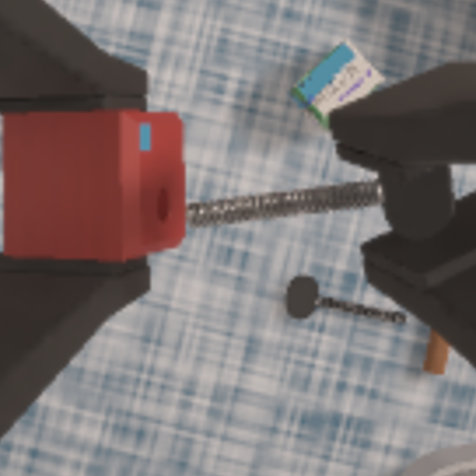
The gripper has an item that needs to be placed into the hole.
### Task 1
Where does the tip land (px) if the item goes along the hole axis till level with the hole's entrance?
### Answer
(155, 215)
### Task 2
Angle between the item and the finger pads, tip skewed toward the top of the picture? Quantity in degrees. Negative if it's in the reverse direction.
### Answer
0
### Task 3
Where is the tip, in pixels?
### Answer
(190, 215)
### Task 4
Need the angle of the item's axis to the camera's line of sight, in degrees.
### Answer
65°
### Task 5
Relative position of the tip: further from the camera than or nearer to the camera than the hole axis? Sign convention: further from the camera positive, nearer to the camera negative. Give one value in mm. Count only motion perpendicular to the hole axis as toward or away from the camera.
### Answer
-3.3
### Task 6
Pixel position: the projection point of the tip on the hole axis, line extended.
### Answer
(199, 205)
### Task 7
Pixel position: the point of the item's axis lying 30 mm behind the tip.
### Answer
(386, 191)
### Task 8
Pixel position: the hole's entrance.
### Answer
(164, 205)
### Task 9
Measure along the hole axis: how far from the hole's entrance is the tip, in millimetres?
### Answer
5.7 mm
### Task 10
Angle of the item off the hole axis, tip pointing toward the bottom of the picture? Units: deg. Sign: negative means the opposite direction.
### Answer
+7
